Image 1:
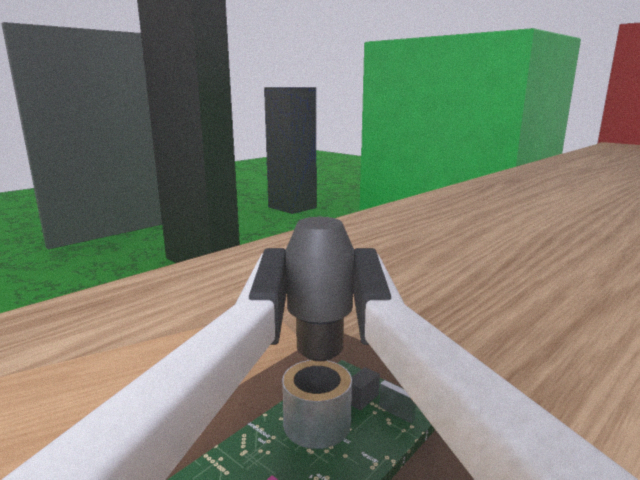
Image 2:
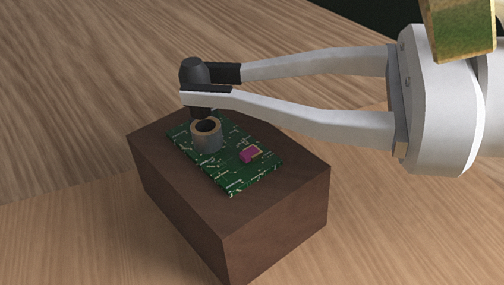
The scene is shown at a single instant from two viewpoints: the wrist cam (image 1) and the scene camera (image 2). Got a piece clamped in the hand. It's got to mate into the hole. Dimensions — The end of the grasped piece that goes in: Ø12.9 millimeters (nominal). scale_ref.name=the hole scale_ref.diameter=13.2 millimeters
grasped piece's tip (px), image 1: (319, 352)
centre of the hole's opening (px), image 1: (317, 379)
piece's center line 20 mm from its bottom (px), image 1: (319, 285)
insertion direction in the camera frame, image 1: [0.00, 0.95, 0.32]
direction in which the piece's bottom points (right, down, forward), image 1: [0.00, 0.95, 0.32]
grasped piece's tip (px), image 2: (201, 115)
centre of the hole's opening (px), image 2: (205, 125)
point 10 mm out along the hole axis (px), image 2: (203, 112)
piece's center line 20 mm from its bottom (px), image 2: (196, 87)
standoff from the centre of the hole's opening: 7.4 mm
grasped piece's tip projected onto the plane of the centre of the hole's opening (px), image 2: (203, 124)
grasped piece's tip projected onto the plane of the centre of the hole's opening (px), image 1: (319, 375)
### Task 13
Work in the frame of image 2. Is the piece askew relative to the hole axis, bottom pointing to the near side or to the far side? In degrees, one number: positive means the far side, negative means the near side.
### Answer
0
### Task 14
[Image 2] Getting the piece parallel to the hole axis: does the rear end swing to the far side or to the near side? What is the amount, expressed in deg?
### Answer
0 deg
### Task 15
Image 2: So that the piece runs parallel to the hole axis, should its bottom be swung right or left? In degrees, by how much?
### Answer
0 deg
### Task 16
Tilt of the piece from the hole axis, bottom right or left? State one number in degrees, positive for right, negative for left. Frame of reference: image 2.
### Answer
0
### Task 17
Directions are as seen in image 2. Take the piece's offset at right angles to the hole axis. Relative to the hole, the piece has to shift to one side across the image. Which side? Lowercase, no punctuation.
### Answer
right
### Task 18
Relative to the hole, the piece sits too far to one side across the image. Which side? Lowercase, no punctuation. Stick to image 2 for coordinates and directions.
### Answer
left
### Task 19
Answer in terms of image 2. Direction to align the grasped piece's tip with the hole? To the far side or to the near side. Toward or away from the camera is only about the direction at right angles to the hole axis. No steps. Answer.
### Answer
near side
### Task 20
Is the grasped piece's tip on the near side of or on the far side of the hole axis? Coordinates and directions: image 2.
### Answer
far side
